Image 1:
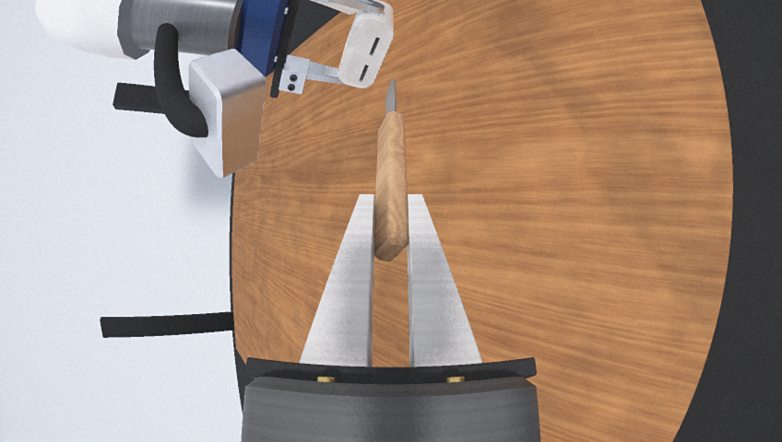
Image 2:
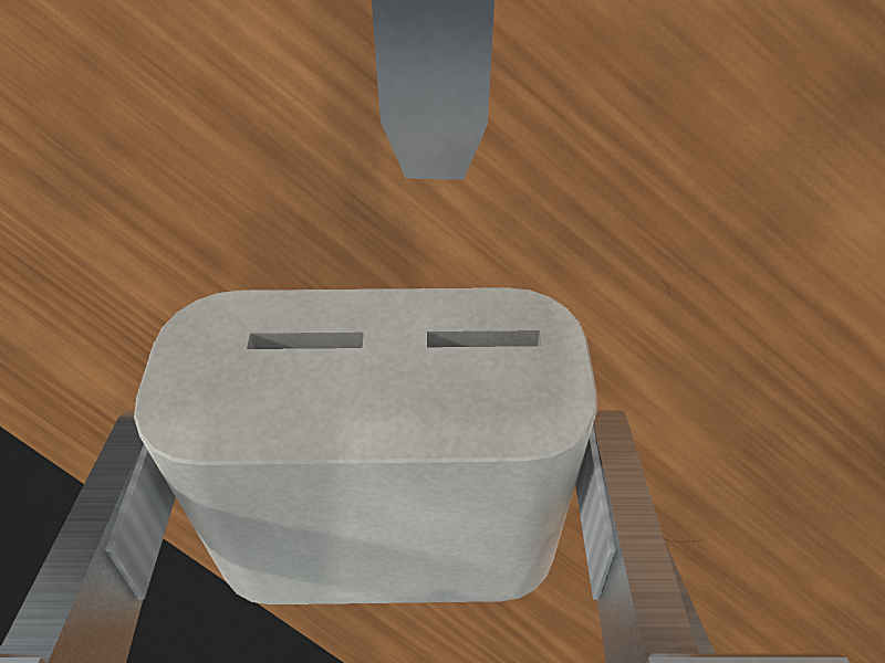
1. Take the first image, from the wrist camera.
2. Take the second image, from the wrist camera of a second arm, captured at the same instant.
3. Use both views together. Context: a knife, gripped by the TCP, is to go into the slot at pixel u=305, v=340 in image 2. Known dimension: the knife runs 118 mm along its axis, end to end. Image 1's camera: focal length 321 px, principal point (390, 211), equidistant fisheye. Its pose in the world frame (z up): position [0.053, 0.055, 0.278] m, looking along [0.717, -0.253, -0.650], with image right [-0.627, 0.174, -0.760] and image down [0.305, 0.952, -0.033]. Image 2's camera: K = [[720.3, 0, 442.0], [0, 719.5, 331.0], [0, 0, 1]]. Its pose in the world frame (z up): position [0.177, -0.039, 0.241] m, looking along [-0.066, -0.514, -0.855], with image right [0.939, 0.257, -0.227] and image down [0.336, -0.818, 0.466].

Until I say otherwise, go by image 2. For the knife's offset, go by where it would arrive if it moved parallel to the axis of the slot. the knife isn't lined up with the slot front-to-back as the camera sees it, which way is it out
back, away from the camera
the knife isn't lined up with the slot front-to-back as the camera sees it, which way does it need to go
forward, toward the camera
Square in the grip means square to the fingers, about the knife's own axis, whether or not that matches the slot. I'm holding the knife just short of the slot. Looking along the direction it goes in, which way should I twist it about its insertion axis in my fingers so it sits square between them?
Counterclockwise
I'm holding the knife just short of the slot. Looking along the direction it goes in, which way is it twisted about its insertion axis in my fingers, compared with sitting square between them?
Clockwise
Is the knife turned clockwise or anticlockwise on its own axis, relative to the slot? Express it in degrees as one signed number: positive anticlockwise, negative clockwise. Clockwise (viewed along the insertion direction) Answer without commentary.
-3
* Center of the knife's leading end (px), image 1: (390, 82)
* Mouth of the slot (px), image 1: (374, 46)
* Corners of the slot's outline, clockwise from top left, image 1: (376, 37), (380, 38), (372, 56), (368, 54)
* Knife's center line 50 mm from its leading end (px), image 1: (390, 133)
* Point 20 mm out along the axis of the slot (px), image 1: (372, 61)
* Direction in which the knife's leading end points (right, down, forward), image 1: [0.00, -0.82, 0.58]
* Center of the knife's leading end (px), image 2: (434, 177)
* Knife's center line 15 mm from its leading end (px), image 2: (433, 62)
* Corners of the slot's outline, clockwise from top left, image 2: (249, 333), (363, 332), (362, 348), (246, 349)
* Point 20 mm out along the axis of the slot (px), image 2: (275, 207)
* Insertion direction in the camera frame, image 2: [0.00, 0.65, 0.76]
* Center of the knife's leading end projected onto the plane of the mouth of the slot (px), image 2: (435, 242)
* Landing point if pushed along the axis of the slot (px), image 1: (390, 74)
